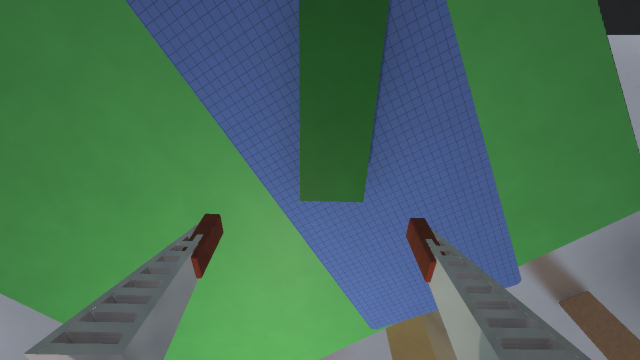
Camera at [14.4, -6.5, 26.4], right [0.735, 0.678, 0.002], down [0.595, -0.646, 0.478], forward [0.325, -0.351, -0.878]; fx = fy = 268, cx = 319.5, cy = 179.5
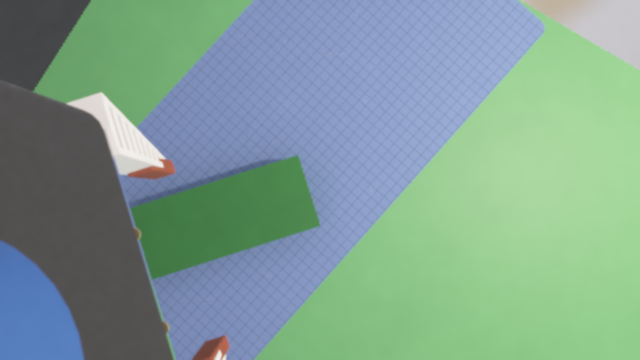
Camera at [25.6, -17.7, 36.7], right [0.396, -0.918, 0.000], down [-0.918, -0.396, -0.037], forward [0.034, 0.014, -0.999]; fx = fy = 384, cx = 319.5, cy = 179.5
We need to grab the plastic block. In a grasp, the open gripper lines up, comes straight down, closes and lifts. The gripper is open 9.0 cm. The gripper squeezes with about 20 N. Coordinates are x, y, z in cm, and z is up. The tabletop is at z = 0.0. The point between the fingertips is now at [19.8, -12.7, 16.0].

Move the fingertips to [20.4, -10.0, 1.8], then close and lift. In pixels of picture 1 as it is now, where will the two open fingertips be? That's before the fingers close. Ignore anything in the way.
[293, 115] and [390, 117]

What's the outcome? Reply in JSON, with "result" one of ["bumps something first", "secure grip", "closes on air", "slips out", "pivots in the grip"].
{"result": "secure grip"}

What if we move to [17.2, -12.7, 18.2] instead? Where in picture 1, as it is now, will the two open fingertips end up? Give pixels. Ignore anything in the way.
[146, 225] and [381, 230]

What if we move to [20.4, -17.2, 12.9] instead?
[207, 240] and [344, 242]

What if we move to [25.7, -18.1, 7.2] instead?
[275, 234] and [373, 235]

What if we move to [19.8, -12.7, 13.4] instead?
[235, 196] and [393, 199]
